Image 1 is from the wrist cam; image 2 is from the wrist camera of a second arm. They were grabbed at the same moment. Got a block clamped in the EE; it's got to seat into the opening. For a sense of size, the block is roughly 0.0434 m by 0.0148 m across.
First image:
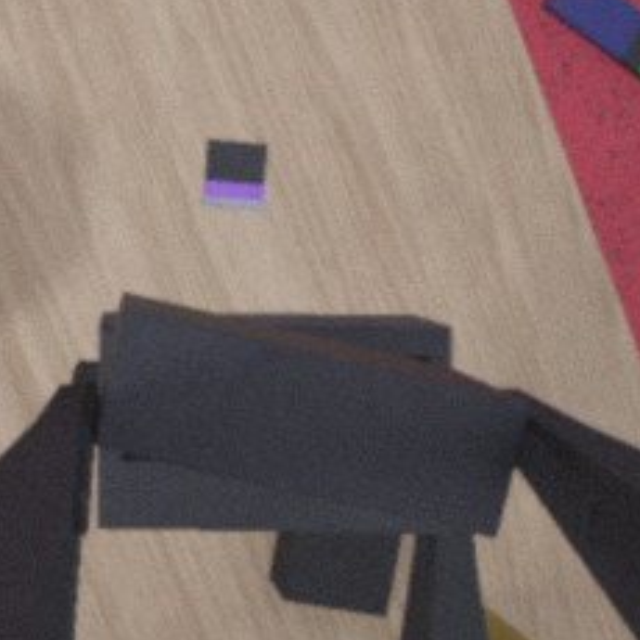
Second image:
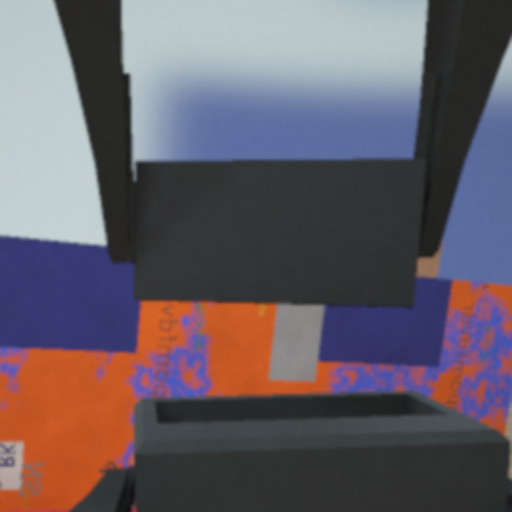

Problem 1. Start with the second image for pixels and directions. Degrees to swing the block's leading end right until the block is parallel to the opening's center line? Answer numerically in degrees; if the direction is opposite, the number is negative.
+2
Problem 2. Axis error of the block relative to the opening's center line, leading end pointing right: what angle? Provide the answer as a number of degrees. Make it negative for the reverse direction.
-2
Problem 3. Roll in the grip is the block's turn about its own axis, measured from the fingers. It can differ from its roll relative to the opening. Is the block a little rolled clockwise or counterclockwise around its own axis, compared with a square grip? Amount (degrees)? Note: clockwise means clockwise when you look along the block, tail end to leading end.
Clockwise, 13°
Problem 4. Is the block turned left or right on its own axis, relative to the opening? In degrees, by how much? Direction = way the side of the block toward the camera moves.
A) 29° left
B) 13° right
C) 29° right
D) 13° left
D
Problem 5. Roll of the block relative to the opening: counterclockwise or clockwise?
Clockwise
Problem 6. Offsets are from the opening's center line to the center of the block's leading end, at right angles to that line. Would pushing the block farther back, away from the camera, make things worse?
Yes
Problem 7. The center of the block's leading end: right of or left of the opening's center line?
Left
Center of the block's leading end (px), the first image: [275, 386]
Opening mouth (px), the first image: [274, 408]
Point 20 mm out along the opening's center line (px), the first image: [298, 440]
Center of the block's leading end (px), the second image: [270, 300]
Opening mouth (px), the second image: [292, 407]
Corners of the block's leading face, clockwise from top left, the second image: [134, 300], [152, 295], [398, 301], [414, 308]
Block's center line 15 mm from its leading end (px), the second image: [274, 208]
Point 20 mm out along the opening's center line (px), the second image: [294, 283]
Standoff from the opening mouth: 16.9 mm
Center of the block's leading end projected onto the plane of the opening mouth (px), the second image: [269, 399]
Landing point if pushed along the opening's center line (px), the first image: [257, 365]
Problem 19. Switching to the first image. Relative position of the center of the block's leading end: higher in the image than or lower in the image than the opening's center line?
Higher
